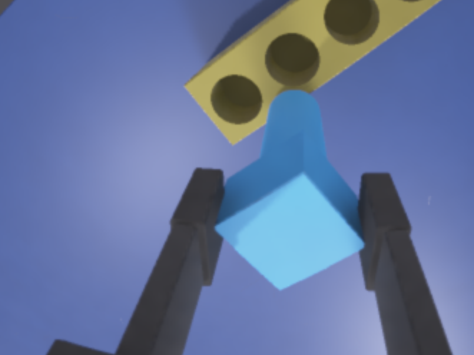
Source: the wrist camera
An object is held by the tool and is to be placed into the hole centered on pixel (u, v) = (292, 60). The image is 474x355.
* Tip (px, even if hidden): (294, 113)
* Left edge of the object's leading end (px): (272, 109)
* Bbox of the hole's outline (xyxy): [264, 32, 319, 86]
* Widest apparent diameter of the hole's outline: 55 px
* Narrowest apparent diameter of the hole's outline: 53 px
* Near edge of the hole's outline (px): (296, 33)
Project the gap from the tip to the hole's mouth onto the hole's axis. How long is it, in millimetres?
Unclear from nearly end-on: probably 0 to 9 mm. A side view would help.
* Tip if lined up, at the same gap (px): (292, 61)
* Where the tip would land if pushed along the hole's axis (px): (294, 111)
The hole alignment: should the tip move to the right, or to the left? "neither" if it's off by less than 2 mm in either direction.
Left
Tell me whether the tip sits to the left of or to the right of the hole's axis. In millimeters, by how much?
Right, 6 mm
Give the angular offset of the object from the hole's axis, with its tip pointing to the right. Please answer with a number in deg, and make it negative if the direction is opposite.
-2
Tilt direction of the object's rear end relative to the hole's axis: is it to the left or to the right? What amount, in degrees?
Right, 2°
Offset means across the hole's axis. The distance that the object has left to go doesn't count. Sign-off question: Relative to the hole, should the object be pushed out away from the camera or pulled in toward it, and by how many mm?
In toward the camera, 29 mm
